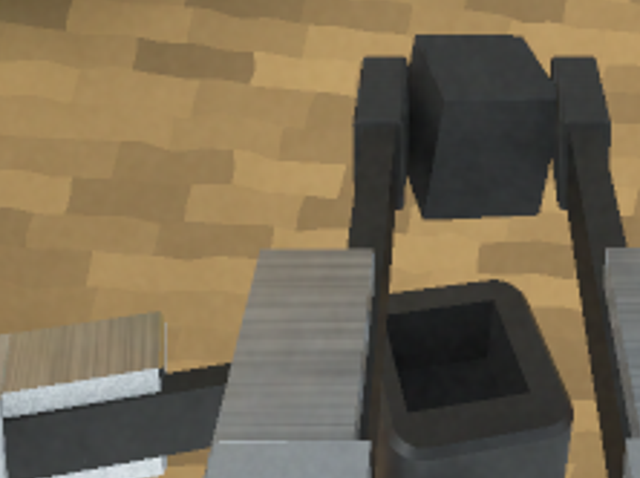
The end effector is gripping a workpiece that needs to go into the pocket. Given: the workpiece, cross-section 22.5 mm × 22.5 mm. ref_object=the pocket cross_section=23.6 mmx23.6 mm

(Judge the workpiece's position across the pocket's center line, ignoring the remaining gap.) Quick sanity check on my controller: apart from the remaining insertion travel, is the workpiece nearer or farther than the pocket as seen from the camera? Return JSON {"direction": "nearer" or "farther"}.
{"direction": "farther"}
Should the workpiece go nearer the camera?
Yes
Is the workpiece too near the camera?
No
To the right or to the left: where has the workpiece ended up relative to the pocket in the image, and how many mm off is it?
To the left, 1 mm
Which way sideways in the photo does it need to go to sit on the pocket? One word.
right
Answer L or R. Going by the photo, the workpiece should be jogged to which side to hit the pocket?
R
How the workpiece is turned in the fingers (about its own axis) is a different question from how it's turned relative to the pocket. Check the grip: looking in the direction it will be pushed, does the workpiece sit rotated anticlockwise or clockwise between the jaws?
It sits rotated anticlockwise between the jaws.
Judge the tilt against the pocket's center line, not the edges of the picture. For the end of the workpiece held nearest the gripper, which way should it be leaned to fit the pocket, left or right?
left
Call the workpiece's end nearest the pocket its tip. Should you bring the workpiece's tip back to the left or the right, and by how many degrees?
The right, 4.6°
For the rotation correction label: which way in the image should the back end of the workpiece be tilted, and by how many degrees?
Left, 4.6°
